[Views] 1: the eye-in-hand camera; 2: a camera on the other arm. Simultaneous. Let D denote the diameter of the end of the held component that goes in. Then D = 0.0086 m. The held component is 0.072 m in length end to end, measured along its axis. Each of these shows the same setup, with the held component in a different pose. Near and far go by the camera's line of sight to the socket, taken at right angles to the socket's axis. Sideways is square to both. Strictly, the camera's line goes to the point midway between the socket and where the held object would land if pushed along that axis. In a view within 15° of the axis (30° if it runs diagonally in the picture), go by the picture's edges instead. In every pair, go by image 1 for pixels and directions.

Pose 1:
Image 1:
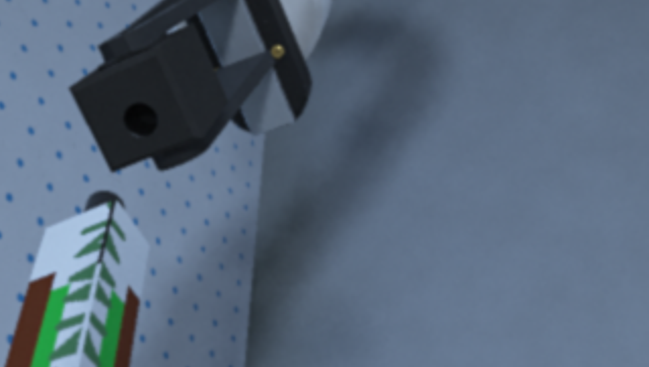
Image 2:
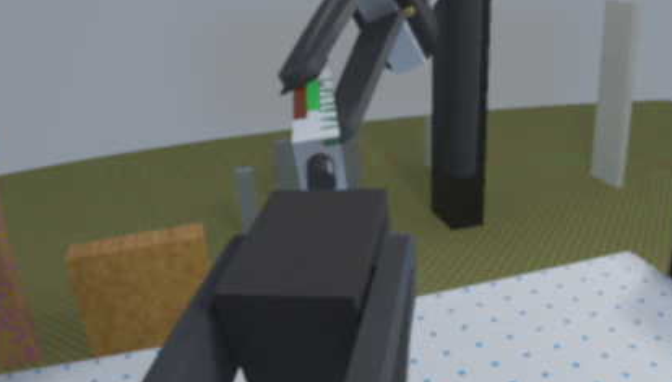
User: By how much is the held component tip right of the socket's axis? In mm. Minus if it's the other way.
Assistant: 0.2

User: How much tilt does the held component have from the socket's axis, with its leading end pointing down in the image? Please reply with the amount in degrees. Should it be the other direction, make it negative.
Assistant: -15

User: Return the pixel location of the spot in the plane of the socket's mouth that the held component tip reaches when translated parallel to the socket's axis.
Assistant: (143, 158)

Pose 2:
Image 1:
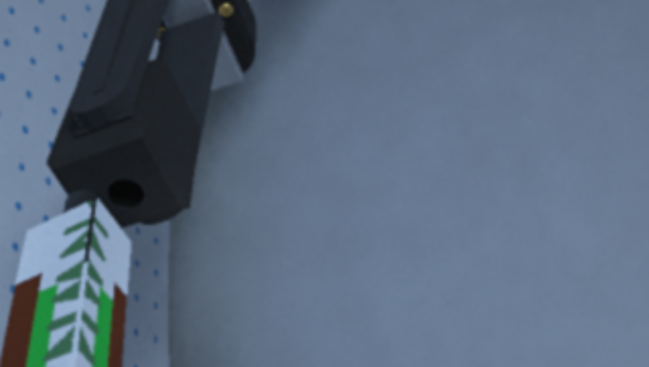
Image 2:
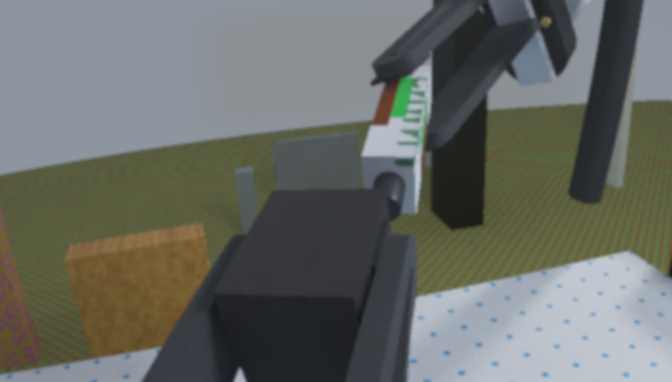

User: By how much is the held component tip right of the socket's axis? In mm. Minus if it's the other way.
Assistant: -8.8

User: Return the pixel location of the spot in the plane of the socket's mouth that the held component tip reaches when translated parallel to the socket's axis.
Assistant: (95, 165)

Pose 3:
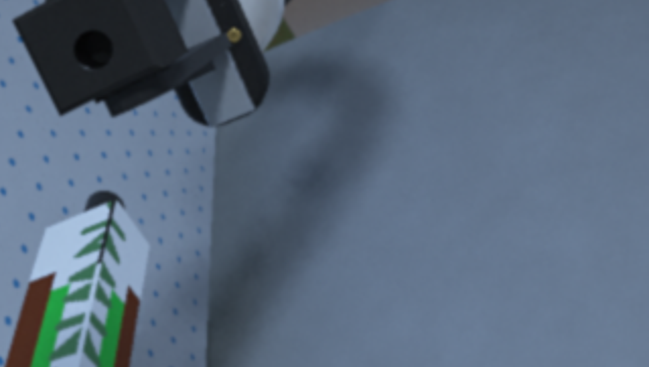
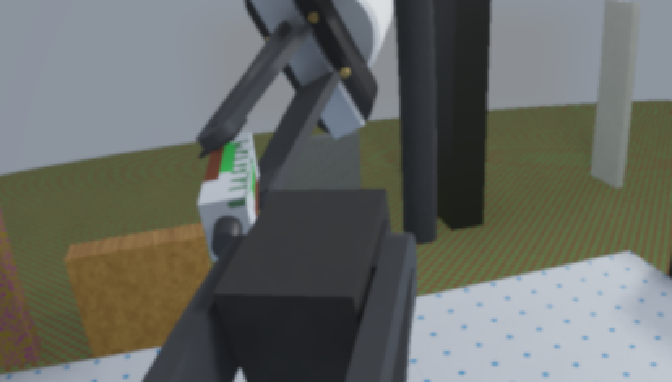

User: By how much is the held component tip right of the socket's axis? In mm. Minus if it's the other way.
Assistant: 3.2

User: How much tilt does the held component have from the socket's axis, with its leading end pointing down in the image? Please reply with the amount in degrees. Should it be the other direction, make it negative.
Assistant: -21

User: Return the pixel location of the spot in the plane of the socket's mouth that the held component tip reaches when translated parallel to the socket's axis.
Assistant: (115, 193)

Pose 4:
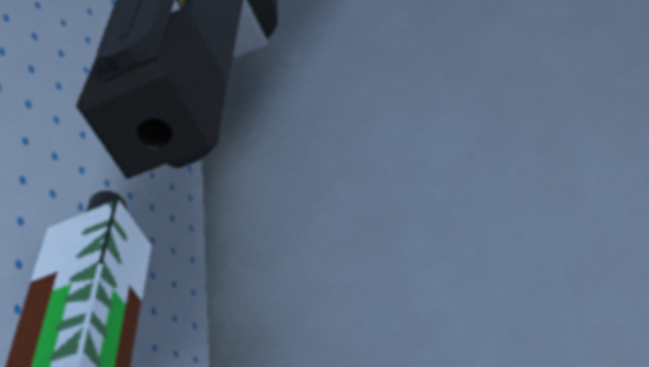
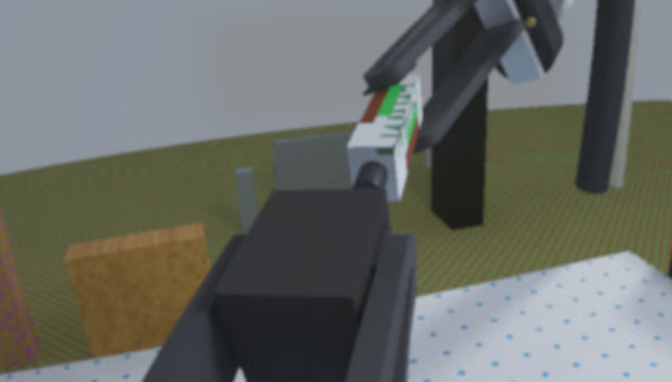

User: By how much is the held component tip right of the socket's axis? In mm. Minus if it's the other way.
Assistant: -6.6

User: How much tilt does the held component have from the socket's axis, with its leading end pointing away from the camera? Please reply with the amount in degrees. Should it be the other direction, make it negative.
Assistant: 0

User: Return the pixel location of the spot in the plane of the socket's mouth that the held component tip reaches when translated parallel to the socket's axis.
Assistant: (127, 133)

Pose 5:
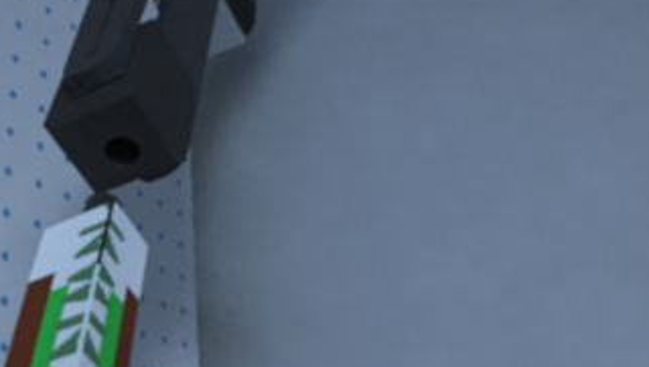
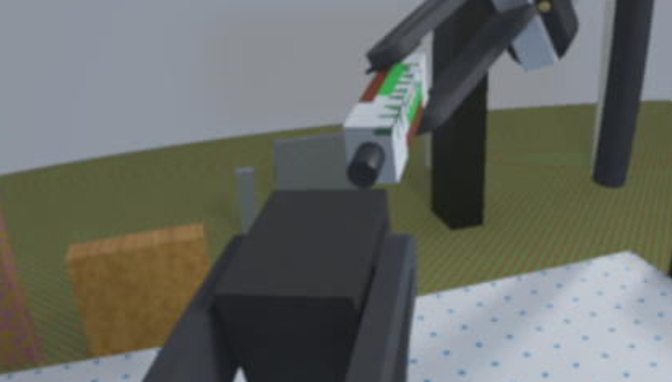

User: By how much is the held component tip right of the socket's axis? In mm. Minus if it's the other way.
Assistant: -1.1

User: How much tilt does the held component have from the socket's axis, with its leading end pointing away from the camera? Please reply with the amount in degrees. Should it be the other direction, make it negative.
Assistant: 3

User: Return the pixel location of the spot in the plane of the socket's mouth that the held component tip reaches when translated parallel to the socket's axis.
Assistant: (120, 140)

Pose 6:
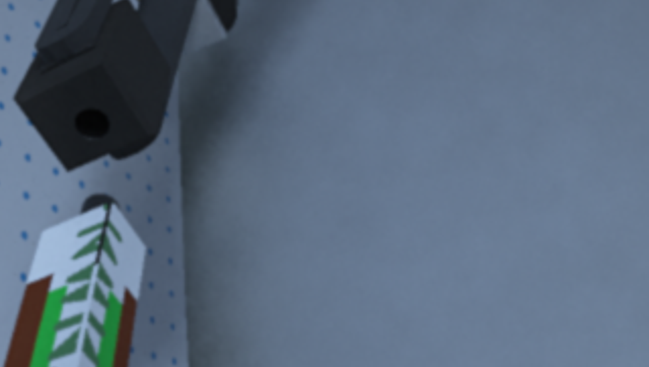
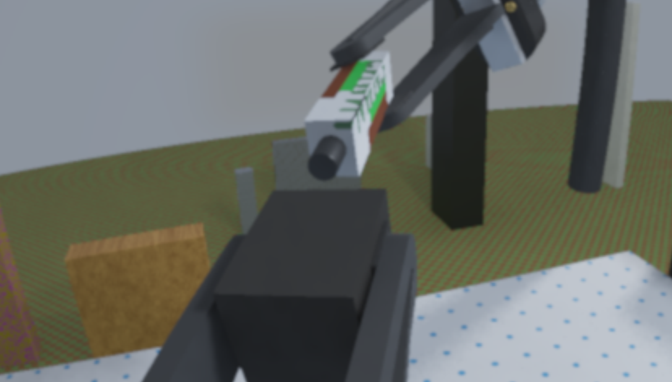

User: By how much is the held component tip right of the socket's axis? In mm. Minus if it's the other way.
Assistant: 7.7

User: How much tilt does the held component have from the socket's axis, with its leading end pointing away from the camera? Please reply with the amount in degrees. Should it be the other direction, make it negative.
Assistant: 1

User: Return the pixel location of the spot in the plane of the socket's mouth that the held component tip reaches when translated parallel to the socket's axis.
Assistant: (118, 142)
